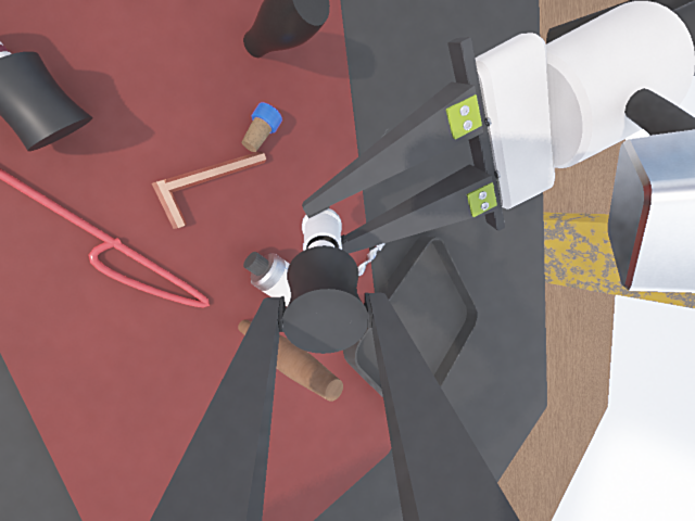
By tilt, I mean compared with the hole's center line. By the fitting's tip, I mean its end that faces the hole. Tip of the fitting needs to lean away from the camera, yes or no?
No
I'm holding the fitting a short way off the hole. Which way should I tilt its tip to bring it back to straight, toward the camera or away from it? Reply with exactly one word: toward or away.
toward
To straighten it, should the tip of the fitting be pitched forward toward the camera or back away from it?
The tip should be pitched forward toward the camera.
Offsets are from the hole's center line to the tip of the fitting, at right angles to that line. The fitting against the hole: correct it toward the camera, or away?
away
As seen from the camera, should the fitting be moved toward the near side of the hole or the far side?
far
